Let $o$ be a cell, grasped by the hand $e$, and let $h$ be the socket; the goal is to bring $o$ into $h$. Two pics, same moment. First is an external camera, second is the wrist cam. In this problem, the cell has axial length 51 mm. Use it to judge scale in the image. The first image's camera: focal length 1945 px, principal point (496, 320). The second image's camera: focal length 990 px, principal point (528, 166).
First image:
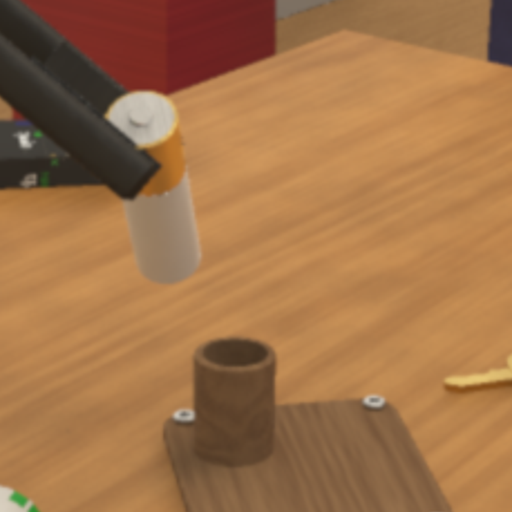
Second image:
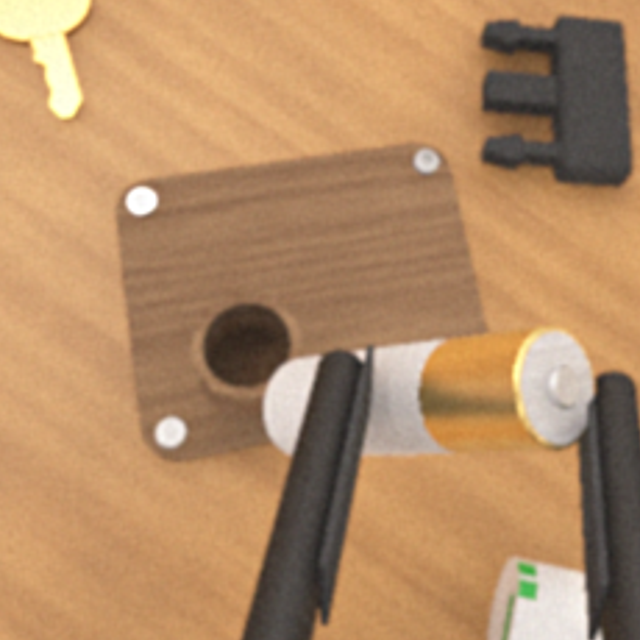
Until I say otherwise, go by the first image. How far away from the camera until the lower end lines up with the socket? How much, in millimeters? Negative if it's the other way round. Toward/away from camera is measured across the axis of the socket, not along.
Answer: 8.6
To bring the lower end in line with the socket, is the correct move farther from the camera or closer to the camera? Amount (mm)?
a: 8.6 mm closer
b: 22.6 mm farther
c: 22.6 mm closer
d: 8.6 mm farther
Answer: d
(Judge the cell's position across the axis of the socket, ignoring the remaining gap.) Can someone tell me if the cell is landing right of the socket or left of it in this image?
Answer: It's landing left of it.
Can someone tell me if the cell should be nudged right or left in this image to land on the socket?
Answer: It should be nudged right.
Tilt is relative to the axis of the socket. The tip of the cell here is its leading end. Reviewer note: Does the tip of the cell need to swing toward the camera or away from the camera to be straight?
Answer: The tip needs to swing 33.7° toward the camera.
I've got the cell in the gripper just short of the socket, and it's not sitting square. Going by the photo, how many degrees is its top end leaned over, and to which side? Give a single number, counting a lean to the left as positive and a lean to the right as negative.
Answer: 5.4°
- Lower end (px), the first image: (168, 258)
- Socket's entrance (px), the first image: (235, 352)
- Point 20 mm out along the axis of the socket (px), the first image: (235, 273)
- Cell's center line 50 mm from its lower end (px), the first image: (141, 118)
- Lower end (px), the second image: (303, 407)
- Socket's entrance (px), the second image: (247, 344)
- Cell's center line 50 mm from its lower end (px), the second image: (558, 387)
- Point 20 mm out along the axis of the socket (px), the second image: (245, 320)
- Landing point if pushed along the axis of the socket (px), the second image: (297, 428)
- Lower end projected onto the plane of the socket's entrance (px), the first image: (168, 369)
